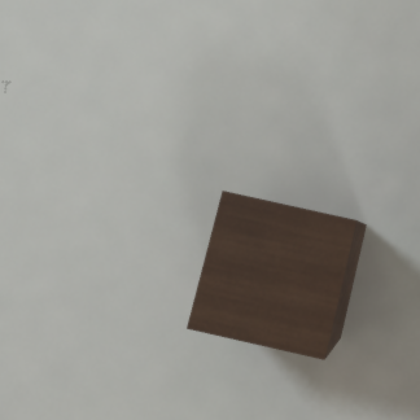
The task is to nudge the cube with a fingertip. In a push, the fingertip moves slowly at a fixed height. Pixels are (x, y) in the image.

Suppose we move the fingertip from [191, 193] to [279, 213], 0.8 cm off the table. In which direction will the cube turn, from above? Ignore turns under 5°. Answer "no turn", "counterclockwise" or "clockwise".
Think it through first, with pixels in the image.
In the image, it goes mostly right.
The center of mass is at [286, 270]. Projected to the push's height, it's at [293, 269].
The push's line passes above the center of mass.
Pushing right, above the center of mass, turns it clockwise.
Answer: clockwise
